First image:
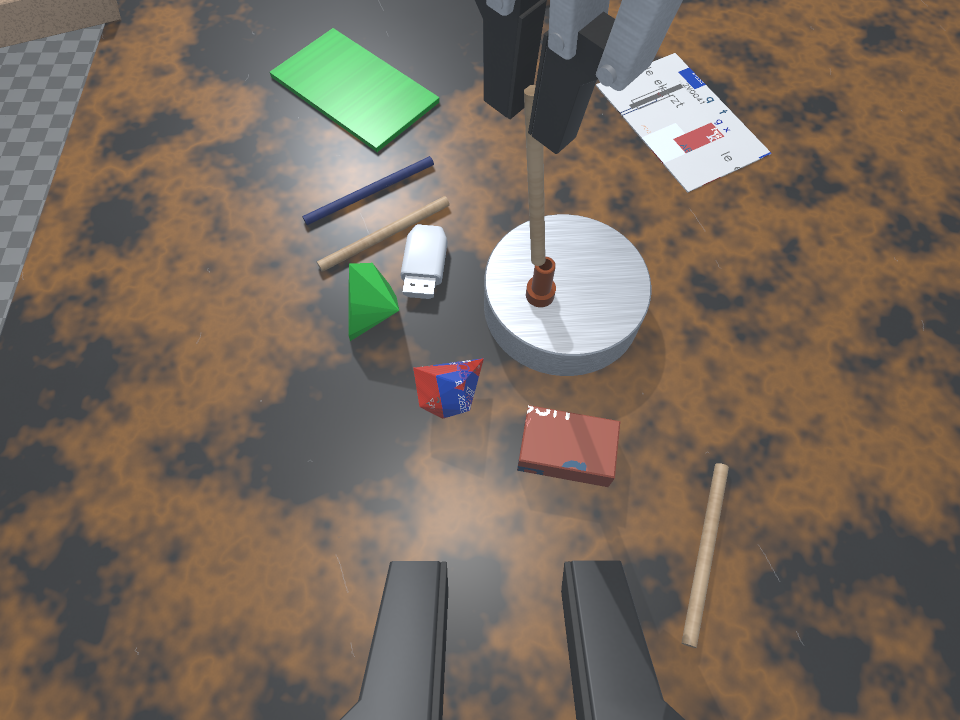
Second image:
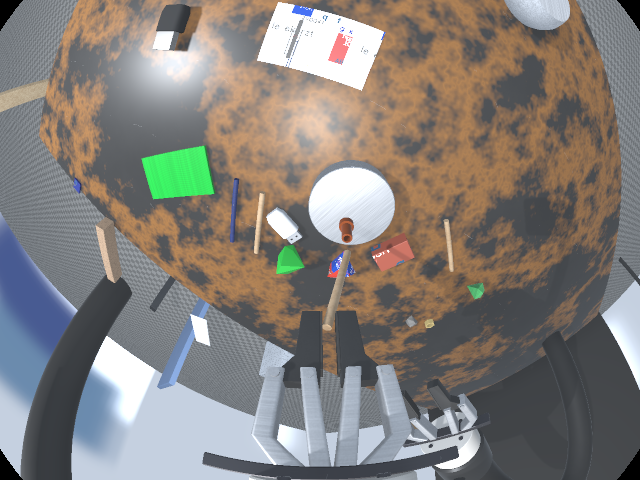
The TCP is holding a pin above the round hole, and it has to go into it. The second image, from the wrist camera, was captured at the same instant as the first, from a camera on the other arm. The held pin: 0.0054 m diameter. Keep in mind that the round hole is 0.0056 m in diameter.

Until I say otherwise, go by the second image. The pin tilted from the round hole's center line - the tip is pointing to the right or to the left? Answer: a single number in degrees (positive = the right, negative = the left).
+10

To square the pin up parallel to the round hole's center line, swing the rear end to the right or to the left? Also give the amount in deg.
Right, 10°

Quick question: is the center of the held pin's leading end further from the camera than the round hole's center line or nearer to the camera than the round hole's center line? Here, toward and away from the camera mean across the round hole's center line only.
Further

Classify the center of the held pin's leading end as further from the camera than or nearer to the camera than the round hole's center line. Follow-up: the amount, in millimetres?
Further, 6.1 mm

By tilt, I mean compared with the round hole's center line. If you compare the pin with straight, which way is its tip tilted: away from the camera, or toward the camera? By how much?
Away from the camera, 3 degrees

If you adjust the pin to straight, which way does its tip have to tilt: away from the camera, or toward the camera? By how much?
Toward the camera, 3 degrees
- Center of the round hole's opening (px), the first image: (545, 264)
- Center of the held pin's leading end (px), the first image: (538, 260)
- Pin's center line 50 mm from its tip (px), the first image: (534, 150)
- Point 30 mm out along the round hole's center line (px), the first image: (553, 216)
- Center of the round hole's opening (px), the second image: (347, 238)
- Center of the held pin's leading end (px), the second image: (347, 252)
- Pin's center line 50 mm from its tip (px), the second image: (334, 300)
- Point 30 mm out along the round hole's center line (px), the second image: (348, 263)
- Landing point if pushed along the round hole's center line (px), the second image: (347, 245)
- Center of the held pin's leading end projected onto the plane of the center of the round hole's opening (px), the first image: (536, 274)
